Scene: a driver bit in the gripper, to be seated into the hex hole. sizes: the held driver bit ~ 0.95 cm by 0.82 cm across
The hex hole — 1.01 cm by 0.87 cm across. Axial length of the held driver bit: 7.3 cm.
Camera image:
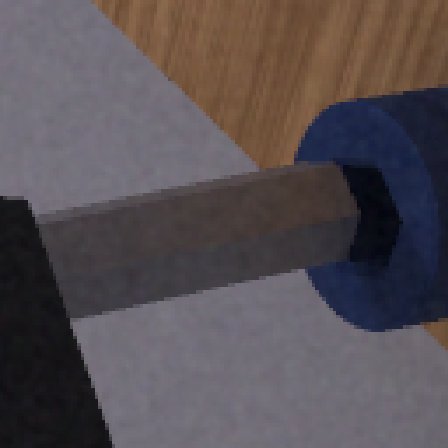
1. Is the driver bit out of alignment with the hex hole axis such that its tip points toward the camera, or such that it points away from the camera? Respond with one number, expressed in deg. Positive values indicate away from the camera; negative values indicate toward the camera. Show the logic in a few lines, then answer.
Tip at [329, 208]
20 mm back along its center line: [133, 250]
If it were straight, that would be at [128, 243]
The difference has a component of 3.5 px toward the camera
At about 6.34 px/mm, that's 3.5 / 6.34 = 0.6 mm
Its tail end leans asin(0.6 / 20) = 2° that way, so its tip points away from the camera
So: 2
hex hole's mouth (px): [357, 217]
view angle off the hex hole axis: 53°
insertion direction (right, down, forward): [0.92, -0.16, 0.35]
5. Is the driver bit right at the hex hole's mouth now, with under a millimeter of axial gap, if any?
no
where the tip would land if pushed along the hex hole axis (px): [359, 203]
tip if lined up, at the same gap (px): [327, 222]
